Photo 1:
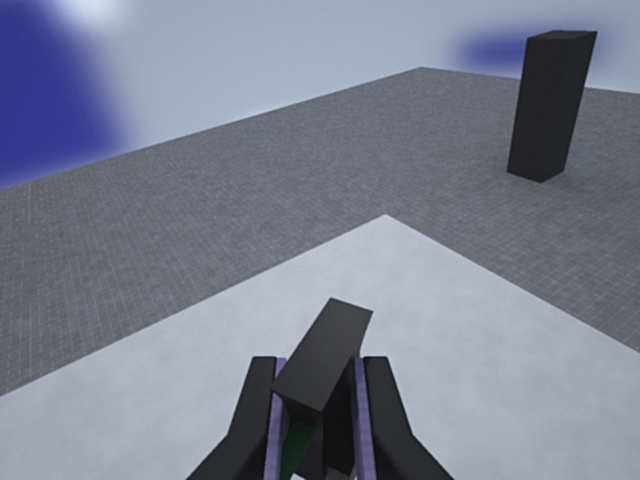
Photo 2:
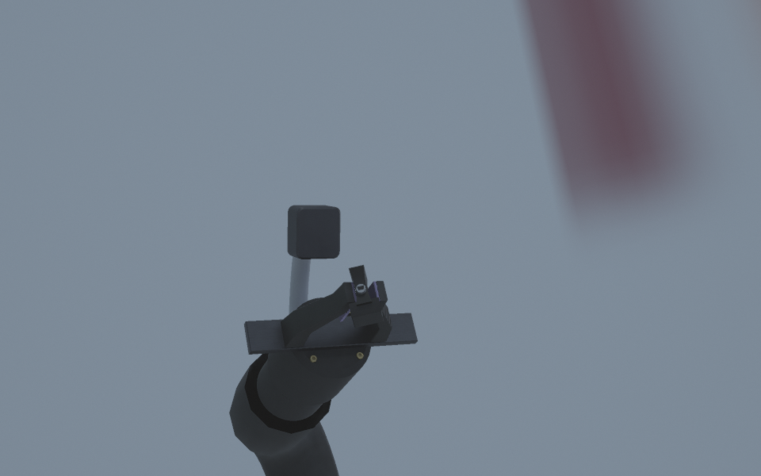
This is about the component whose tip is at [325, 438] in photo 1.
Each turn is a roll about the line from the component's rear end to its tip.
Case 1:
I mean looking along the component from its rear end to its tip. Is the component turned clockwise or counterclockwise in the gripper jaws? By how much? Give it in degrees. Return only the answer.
Clockwise, 26°
